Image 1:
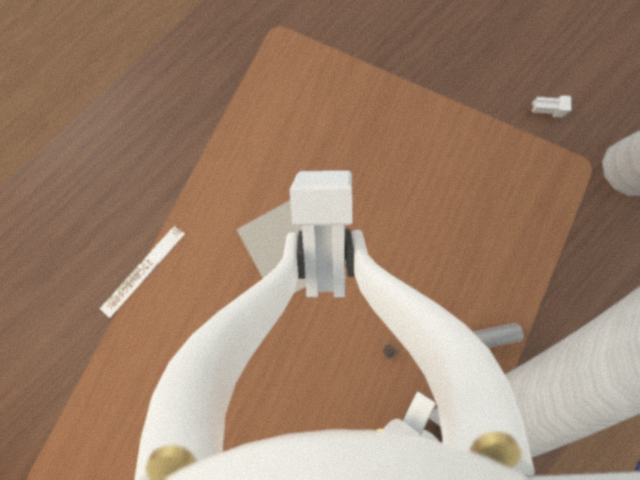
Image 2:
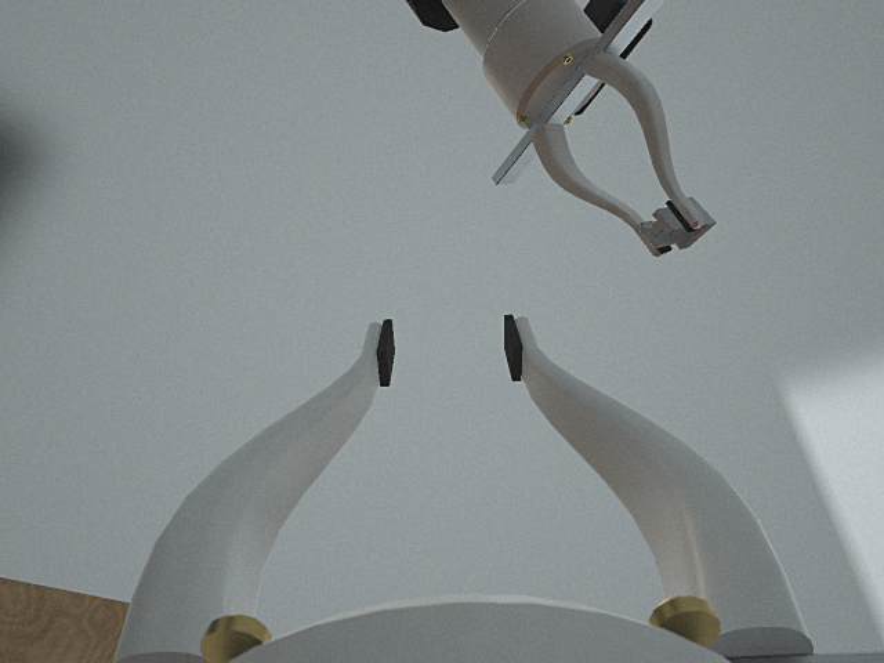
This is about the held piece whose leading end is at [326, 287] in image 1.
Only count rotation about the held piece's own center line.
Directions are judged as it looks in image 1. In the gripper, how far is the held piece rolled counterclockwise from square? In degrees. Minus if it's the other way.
-4

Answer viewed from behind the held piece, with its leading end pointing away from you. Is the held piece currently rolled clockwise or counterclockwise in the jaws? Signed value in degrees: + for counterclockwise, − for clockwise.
-4
